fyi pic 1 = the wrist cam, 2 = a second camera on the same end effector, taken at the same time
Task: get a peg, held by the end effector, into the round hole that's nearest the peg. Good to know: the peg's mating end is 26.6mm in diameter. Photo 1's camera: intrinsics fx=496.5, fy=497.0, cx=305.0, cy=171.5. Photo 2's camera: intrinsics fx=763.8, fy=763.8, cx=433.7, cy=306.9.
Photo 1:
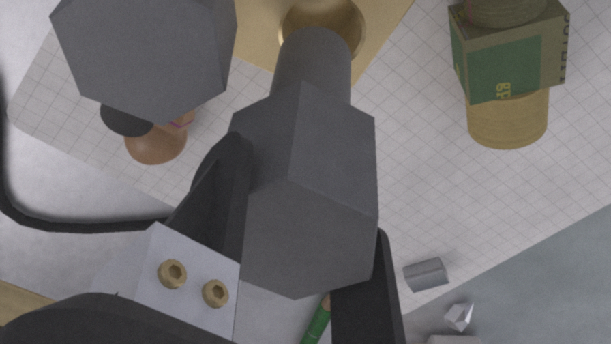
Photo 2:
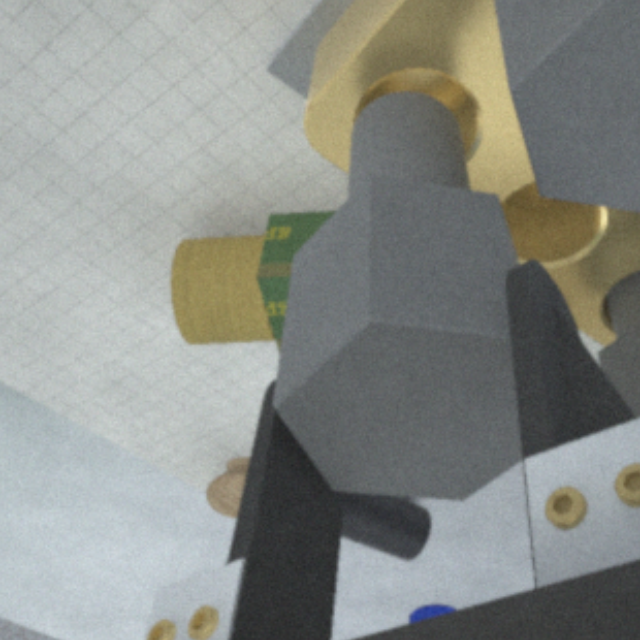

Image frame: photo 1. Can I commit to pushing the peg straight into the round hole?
Not yet. Swing the peg's tail end 5.2° right, pivoting on its tip. Move the peg 3.4 mm right and 3.4 mm towards the camera. Then slide it straight in.
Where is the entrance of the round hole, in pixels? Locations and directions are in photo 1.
(322, 34)
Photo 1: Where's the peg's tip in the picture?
(314, 60)
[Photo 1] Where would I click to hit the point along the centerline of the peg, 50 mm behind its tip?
(303, 147)
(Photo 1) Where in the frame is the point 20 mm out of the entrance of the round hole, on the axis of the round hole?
(324, 62)
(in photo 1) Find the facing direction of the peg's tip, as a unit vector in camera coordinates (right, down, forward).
[0.08, -0.67, 0.74]
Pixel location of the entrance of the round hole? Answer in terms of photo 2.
(418, 128)
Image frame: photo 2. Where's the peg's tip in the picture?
(406, 143)
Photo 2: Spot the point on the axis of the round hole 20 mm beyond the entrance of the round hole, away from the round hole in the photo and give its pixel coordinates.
(418, 175)
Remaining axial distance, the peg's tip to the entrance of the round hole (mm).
12.6 mm
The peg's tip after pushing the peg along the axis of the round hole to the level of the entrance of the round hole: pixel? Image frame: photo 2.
(407, 115)
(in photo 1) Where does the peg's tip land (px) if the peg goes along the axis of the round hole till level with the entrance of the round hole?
(313, 43)
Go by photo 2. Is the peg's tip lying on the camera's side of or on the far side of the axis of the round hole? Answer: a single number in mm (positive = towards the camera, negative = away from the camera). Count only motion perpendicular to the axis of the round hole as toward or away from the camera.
3.9
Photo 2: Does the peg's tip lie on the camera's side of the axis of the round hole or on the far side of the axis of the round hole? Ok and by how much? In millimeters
Camera's side, 3.9 mm
